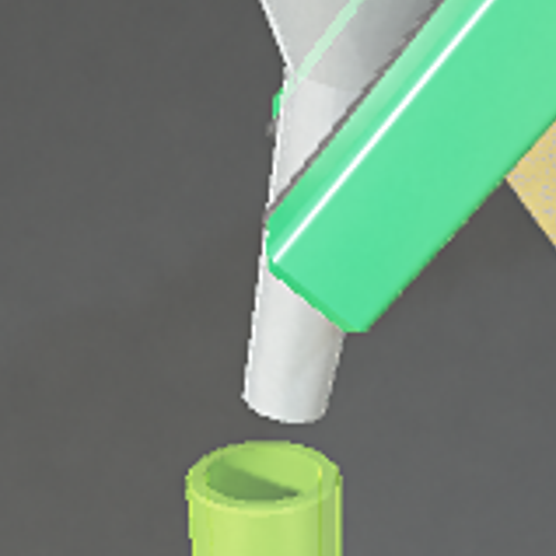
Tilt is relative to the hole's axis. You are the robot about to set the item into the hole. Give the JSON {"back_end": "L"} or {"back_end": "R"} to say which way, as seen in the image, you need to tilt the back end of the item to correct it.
{"back_end": "L"}

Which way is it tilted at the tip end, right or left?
left

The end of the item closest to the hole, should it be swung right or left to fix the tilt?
It should be swung right.

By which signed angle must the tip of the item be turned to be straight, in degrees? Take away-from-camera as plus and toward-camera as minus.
-2°

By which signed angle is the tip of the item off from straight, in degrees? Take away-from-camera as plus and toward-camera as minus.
+2°

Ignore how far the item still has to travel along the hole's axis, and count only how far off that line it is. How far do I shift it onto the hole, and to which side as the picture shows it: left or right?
2.4 mm to the left

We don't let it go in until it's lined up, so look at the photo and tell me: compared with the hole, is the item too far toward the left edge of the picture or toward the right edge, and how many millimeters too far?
Toward the right edge, 2.4 mm

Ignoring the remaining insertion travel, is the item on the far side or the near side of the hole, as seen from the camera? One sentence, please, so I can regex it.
It is on the far side.

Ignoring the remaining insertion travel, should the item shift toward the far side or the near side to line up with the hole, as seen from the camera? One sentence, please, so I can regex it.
It should shift toward the near side.
